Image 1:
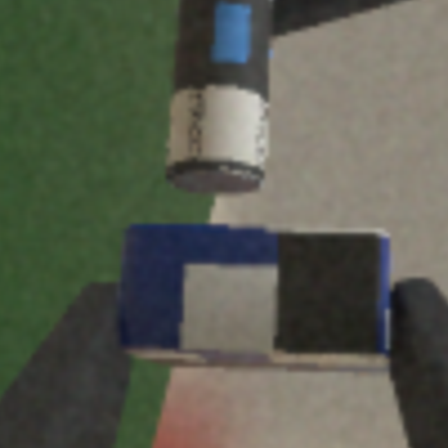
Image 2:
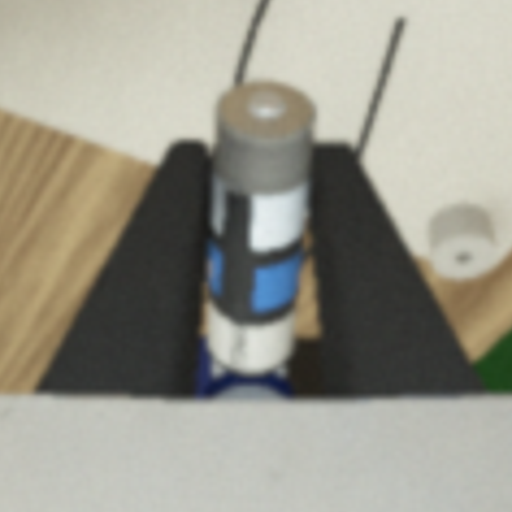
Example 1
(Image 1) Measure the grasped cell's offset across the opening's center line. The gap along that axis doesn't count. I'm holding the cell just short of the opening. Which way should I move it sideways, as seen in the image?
Right.
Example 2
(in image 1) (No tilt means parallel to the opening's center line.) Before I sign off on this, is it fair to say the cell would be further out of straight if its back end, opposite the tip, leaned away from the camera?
Yes
